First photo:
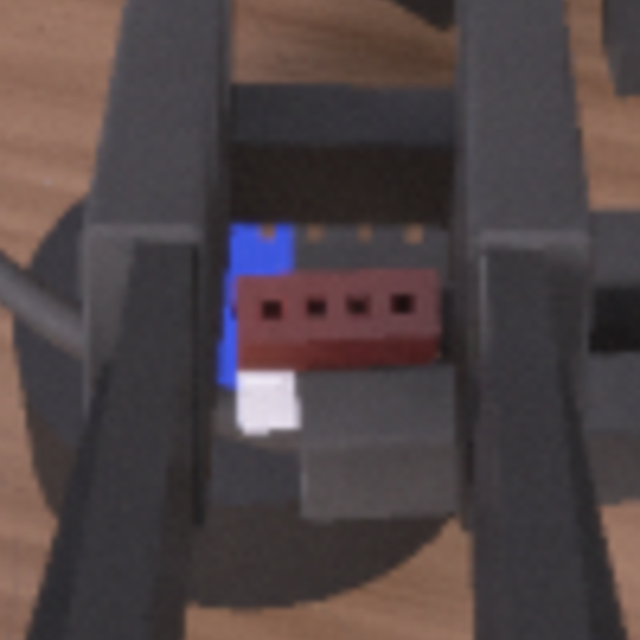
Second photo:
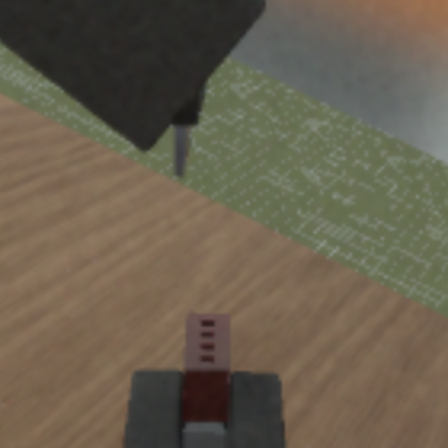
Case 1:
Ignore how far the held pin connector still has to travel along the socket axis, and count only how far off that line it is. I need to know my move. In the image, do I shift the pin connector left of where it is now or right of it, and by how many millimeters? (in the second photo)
Right of it, 3.6 mm

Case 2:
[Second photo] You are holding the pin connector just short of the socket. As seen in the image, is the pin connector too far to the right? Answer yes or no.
No

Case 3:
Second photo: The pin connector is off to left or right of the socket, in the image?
Left
